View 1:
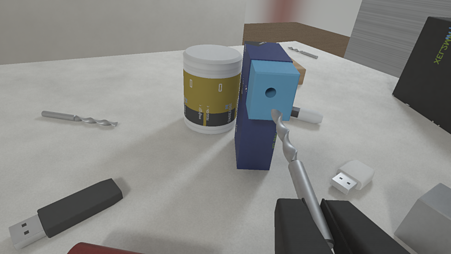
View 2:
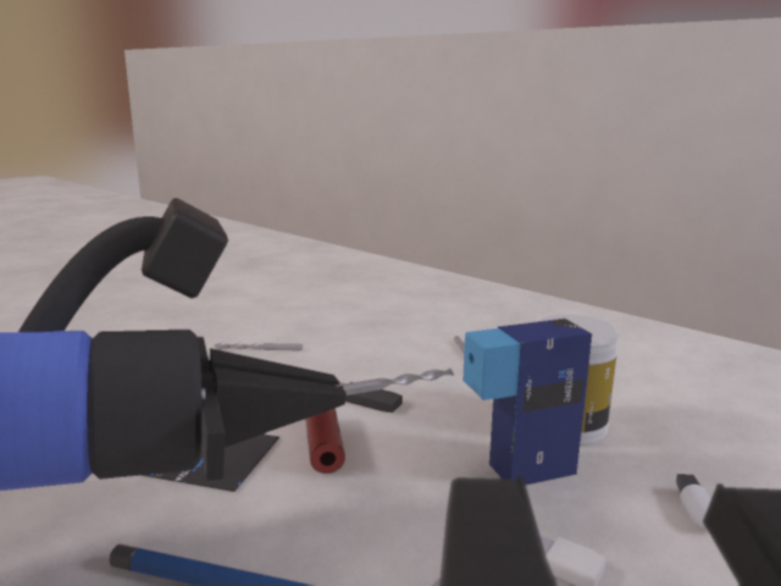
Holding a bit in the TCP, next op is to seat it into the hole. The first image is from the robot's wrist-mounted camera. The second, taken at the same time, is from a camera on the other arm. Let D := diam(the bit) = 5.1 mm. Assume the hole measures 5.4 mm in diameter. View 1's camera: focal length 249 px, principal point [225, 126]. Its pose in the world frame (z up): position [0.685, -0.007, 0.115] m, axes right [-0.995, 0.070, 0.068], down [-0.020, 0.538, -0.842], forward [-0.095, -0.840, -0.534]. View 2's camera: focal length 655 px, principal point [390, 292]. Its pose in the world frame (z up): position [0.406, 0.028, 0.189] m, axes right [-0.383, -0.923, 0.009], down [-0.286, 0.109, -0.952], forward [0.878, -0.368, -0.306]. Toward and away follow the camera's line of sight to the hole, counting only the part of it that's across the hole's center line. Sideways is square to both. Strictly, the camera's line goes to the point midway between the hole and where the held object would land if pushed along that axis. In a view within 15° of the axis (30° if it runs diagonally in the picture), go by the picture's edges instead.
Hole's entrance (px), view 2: [471, 358]
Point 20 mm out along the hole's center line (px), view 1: [278, 112]
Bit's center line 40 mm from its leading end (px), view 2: [369, 385]
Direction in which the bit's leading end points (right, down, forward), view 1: [-0.01, -0.56, 0.83]
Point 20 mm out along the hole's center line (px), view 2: [431, 363]
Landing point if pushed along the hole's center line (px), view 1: [272, 101]
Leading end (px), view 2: [451, 371]
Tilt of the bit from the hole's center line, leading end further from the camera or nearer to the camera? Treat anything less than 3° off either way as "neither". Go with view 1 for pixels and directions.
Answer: neither
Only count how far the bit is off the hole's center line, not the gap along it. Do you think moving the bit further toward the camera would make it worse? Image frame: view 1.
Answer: No
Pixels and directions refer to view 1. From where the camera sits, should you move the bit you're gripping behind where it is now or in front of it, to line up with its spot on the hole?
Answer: In front
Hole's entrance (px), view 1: [270, 92]
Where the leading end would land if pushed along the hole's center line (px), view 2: [472, 368]
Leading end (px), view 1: [275, 111]
